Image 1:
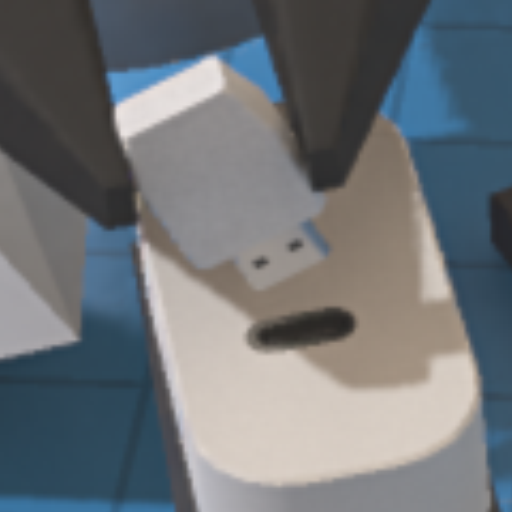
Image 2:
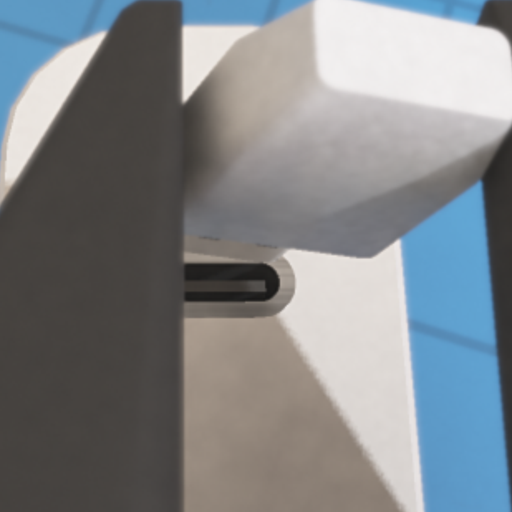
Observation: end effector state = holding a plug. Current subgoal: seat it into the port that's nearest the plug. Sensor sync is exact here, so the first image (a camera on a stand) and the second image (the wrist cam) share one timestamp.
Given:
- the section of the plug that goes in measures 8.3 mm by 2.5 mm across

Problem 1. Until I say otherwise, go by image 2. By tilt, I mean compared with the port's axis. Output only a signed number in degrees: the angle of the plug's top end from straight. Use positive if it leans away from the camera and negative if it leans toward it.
2.3

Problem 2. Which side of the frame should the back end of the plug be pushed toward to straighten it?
Left

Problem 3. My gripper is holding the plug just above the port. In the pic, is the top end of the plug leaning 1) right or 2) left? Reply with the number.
1

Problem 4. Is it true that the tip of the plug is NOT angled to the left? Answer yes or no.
no
